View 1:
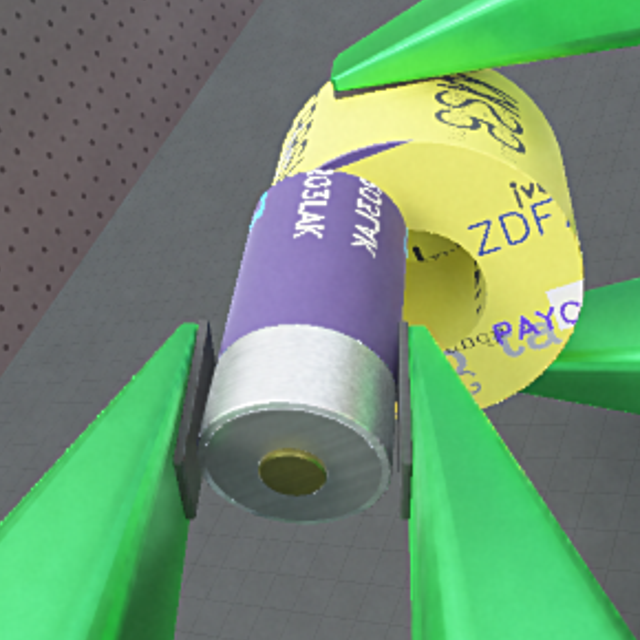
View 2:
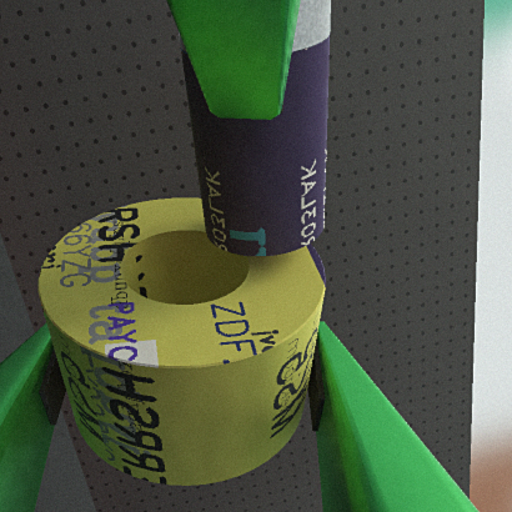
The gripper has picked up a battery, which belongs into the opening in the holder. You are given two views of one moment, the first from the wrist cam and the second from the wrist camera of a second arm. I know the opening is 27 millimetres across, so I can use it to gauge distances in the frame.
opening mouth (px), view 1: (411, 296)
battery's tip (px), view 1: (330, 235)
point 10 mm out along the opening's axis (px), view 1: (410, 329)
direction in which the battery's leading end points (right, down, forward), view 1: [0.05, -0.75, 0.67]
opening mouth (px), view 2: (185, 264)
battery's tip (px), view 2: (264, 226)
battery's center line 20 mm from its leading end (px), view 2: (259, 132)
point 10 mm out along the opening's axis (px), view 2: (183, 221)
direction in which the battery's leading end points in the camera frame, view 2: [0.08, 0.72, 0.69]
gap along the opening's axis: 3.5 mm
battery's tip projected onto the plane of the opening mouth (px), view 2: (263, 240)
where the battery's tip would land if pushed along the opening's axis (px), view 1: (332, 224)
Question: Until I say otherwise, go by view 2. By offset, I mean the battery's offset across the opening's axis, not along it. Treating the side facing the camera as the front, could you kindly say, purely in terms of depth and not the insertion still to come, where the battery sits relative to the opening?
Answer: Behind it
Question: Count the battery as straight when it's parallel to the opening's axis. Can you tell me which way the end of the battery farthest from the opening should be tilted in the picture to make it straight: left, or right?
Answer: Right
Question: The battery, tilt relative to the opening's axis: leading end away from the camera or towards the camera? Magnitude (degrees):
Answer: towards, 2.4°
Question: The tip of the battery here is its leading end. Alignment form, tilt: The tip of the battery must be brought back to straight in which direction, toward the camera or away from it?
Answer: The tip must be brought back 2.4° away from the camera.
